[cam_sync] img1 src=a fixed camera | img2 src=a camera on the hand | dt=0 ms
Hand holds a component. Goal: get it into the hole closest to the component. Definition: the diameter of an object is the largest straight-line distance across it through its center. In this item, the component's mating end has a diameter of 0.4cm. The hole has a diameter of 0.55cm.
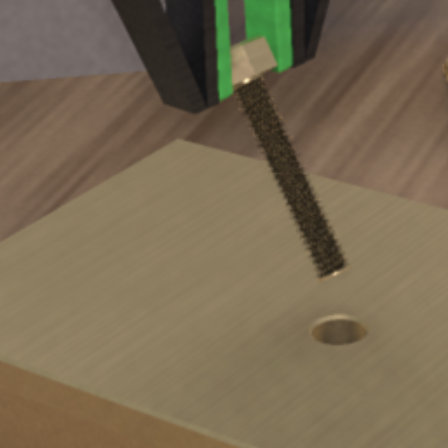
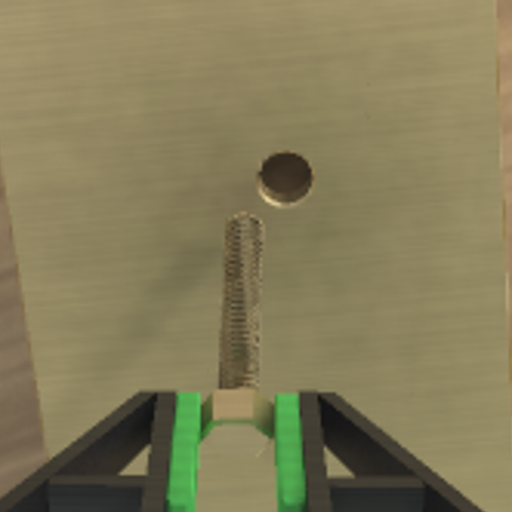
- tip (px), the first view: x=335, y=274
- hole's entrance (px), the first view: x=338, y=329
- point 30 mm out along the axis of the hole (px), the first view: x=328, y=51
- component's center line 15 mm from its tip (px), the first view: x=274, y=141
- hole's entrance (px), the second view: x=285, y=178
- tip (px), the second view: x=244, y=224
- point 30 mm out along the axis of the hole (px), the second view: x=295, y=280
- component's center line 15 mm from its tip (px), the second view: x=239, y=346
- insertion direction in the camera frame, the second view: [-0.01, -0.32, 0.95]
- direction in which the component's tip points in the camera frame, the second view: [0.02, -0.78, 0.63]
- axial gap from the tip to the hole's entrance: 3 mm
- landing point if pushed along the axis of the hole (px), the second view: x=244, y=215
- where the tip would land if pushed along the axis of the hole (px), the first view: x=336, y=302

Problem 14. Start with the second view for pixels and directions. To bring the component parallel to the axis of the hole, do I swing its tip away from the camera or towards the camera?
away

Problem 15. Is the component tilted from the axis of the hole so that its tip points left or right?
right

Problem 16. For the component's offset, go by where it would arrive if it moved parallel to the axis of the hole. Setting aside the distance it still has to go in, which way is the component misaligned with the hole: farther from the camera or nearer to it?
Farther
